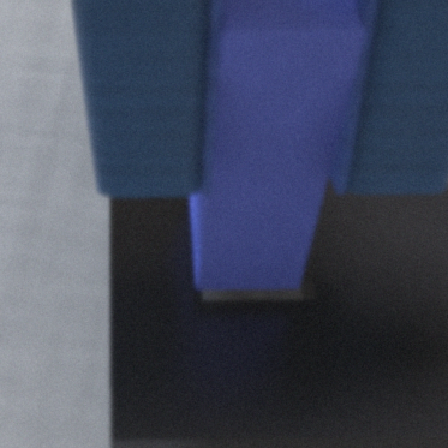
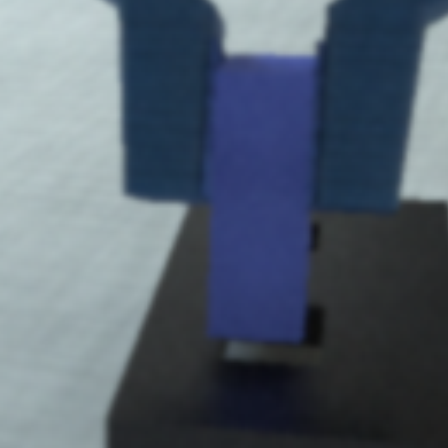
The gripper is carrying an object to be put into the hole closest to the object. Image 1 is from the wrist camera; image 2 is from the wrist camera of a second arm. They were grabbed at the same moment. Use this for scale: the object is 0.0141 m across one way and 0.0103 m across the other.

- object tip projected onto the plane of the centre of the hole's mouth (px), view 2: (258, 334)
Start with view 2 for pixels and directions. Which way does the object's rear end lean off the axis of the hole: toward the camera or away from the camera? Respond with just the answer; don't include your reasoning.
away
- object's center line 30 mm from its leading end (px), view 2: (269, 63)
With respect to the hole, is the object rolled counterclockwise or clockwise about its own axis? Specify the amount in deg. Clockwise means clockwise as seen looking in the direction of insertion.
0.0 degrees
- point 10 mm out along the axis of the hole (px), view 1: (266, 178)
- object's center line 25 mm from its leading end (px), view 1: (274, 32)
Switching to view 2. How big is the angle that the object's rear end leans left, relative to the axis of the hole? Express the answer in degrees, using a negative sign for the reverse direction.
-0.5
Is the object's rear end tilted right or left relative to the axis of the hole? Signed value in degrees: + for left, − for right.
-0.5
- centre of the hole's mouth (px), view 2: (272, 330)
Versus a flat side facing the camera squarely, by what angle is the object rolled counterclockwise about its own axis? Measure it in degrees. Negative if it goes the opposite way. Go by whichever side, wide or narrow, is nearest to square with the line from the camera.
-4.0
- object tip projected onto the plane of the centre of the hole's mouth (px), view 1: (239, 248)
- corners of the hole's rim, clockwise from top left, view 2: (230, 299), (325, 306), (320, 365), (215, 357)
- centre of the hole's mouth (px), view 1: (253, 237)
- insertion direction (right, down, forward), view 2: [0.02, 0.92, 0.39]
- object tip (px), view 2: (258, 320)
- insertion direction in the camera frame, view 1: [0.00, 0.45, 0.89]
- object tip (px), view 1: (241, 238)
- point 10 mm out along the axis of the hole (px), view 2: (275, 252)
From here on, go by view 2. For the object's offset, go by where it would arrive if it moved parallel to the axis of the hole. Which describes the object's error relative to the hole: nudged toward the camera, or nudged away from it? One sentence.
It's nudged toward the camera.
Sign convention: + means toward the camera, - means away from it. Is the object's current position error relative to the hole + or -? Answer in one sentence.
The error is +.
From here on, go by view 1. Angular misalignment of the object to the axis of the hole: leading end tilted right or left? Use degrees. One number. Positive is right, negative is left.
1.5
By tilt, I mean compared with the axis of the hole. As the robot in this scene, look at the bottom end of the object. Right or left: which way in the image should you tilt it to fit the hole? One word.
left
